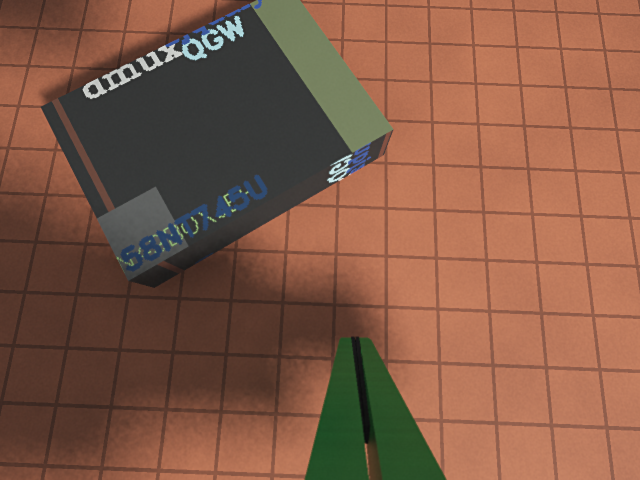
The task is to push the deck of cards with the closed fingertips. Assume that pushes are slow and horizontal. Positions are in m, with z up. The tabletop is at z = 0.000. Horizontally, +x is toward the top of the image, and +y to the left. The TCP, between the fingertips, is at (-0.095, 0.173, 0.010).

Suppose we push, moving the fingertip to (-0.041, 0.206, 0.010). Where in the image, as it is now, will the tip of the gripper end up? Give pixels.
(240, 159)

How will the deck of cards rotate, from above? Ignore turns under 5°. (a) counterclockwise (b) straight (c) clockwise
b

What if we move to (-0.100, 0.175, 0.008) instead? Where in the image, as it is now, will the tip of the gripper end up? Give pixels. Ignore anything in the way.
(345, 364)

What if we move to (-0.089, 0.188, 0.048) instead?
(286, 318)
